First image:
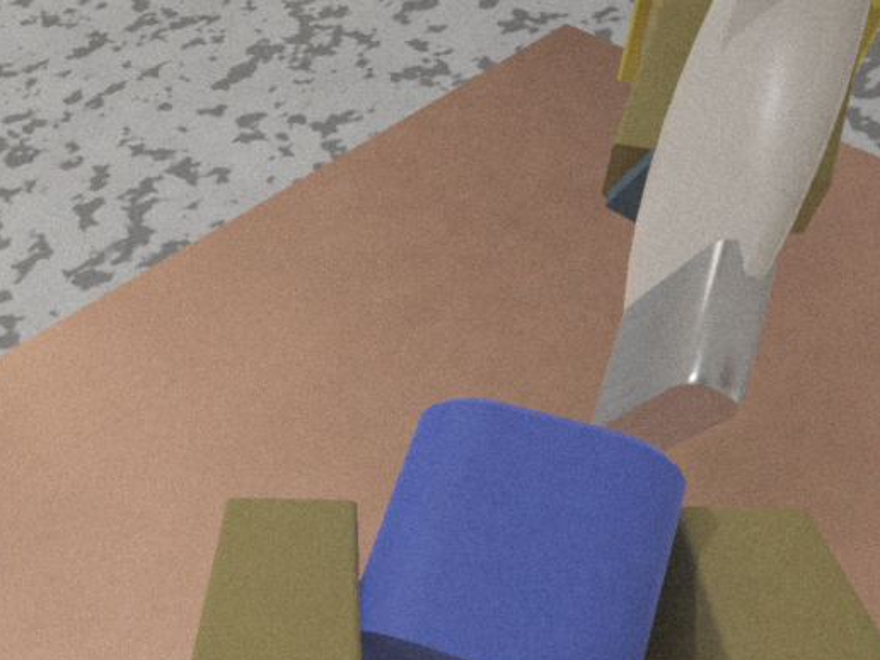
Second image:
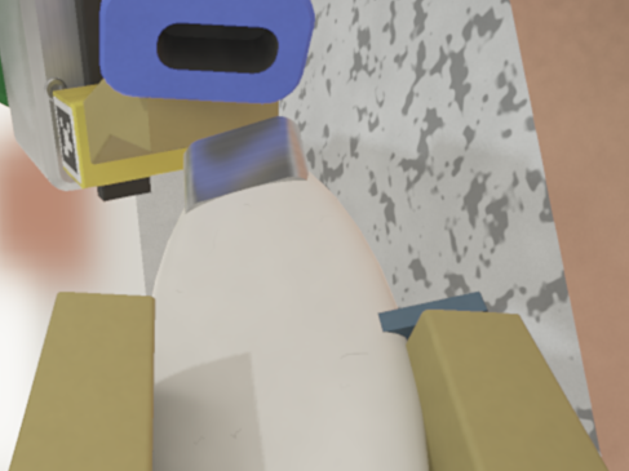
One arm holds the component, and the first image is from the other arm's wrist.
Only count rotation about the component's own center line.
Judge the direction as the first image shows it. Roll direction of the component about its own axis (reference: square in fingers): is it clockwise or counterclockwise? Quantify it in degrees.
24 degrees clockwise
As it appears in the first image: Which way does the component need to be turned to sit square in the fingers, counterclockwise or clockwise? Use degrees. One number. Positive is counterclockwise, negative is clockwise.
24
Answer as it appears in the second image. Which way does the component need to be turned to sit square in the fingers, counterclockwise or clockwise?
clockwise
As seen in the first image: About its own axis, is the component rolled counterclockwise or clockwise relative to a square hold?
clockwise
